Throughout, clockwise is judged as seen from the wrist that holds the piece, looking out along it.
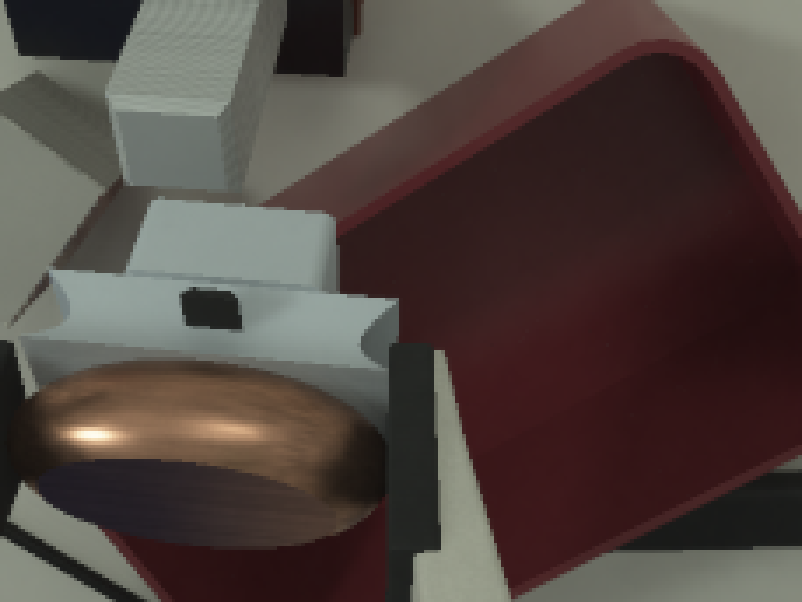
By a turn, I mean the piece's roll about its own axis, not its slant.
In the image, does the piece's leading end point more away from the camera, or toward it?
away
